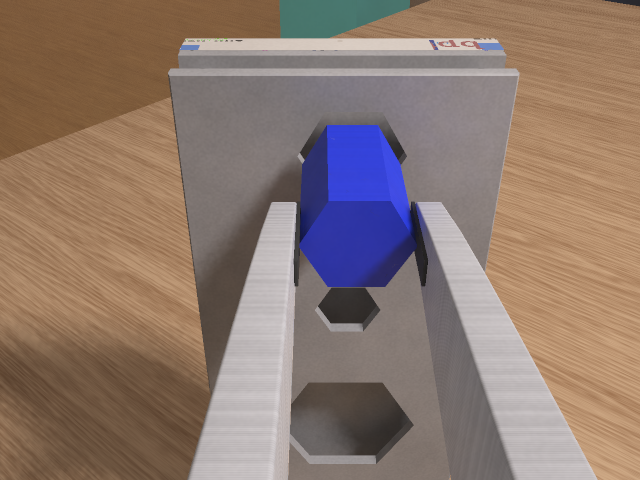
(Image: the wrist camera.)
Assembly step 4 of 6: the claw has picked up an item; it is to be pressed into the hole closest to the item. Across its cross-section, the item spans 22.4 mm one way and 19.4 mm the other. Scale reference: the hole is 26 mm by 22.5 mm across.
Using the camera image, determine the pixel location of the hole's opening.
(352, 156)
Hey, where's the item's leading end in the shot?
(351, 164)
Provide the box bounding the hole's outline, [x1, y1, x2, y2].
[300, 111, 404, 197]
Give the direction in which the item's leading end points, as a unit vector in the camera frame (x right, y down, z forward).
[0.00, -0.56, 0.83]
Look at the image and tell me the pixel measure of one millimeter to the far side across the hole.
3.8
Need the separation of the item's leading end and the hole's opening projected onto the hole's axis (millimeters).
6.1
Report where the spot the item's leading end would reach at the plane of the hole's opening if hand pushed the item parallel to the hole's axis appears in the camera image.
(350, 152)
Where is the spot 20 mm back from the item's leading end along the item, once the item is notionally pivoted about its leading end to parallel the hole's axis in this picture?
(355, 209)
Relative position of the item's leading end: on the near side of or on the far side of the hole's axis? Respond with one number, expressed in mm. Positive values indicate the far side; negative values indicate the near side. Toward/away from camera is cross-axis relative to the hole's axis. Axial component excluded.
-1.1
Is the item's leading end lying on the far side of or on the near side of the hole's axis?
near side
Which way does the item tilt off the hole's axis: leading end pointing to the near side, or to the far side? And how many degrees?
0 degrees
